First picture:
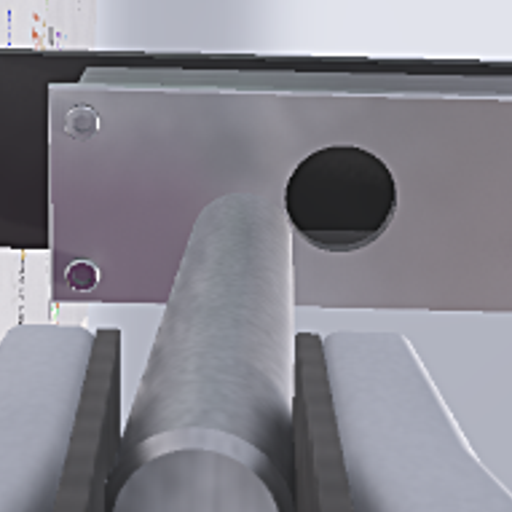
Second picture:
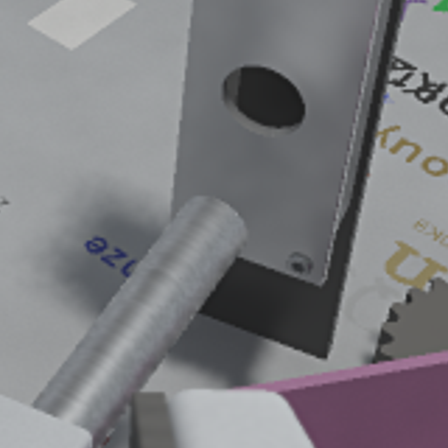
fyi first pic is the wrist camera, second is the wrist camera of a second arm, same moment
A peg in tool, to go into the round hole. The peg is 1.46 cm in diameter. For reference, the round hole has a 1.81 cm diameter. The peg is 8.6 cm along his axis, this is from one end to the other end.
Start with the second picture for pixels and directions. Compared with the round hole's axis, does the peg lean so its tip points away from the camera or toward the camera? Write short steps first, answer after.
Tip at (218, 220)
50 mm back along its center line: (91, 392)
If it were straight, that would be at (118, 394)
The difference has a component of 14.1 px away from the camera
At about 3.19 px/mm, that's 14.1 / 3.19 = 4.4 mm
Its back end leans asin(4.4 / 50) = 5° that way, so its tip points toward the camera
So: Toward

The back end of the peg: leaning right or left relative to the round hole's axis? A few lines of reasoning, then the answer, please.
Tip at (218, 220)
50 mm back along its center line: (91, 392)
If it were straight, that would be at (118, 394)
The difference has a component of 25.0 px left
At about 5.49 px/mm, that's 25.0 / 5.49 = 4.6 mm
Its back end leans asin(4.6 / 50) = 5° that way, so its tip points right
So: Left

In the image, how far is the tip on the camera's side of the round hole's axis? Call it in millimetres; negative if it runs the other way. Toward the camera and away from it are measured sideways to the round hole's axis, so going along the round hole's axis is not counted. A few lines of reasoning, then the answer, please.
The second picture: tip at (218, 220), round hole at (263, 101)
The first picture: tip at (241, 240), round hole at (340, 199)
Let g be the gap along the axis, d the offset away from the second picture's camera, and s the offset to the right in the second picture
s ≈ 4.2 mm
In the second picture it looks 25.5 mm out along the axis: 0.68 g + 0.73 d - 0.01 s = 25.5
In the first picture it looks 1.6 mm out along the axis: 0.33 g - 0.54 d + 0.77 s = 1.6
Solving: g = 20.7 mm, d = 15.7 mm
So: -15.7
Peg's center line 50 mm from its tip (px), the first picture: (223, 359)
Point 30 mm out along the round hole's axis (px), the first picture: (362, 269)
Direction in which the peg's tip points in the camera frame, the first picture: [0.07, -0.12, 0.99]
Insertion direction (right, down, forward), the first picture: [0.01, -0.24, 0.97]
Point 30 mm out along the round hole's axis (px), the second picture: (209, 192)
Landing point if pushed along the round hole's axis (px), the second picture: (253, 158)
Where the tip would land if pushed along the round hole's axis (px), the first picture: (239, 195)

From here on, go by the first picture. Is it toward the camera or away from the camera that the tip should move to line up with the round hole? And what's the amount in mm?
Away, 3.6 mm

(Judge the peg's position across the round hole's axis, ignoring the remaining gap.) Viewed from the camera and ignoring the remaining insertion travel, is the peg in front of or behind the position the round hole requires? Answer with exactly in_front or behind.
in_front

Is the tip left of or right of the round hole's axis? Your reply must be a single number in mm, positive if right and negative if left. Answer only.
-15.9

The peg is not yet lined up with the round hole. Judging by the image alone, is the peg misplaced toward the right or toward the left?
Toward the left
